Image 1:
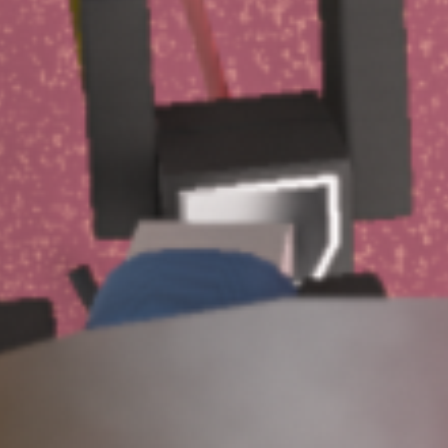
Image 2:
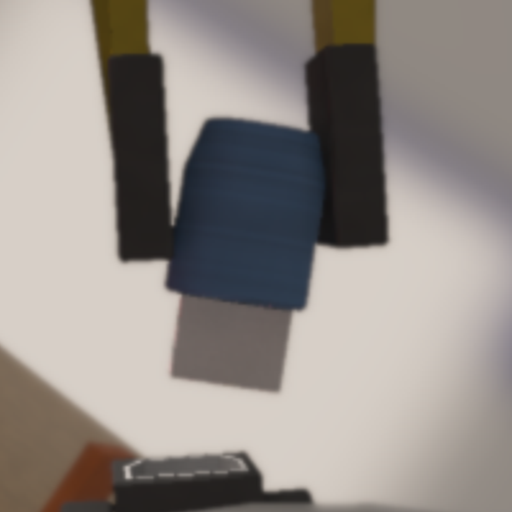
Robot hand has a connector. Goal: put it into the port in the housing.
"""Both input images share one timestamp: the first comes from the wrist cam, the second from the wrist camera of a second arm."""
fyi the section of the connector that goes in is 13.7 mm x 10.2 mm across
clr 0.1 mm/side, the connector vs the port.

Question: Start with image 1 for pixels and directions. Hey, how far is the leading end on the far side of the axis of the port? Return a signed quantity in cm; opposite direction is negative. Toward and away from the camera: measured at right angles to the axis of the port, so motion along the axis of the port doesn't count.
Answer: -0.3
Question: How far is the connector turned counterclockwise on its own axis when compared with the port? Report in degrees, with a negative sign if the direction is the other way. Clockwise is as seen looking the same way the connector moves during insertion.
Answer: -1
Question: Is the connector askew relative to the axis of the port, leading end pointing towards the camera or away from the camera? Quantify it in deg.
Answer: 1° towards
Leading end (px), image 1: [217, 270]
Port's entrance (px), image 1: [261, 238]
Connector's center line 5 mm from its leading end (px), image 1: [210, 296]
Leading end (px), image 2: [221, 383]
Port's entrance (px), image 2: [183, 465]
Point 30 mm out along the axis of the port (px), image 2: [171, 235]
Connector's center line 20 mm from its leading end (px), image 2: [245, 228]
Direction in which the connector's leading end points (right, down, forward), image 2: [-0.16, 0.96, -0.21]
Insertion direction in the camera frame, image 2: [0.05, 0.99, -0.15]
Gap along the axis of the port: 1.1 cm
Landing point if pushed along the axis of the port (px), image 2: [225, 465]
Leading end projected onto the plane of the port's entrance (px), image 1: [207, 226]
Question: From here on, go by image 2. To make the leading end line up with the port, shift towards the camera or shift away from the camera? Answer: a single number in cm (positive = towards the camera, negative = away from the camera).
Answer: -0.1
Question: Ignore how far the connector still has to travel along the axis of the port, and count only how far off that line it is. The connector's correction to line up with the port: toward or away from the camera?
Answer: Away
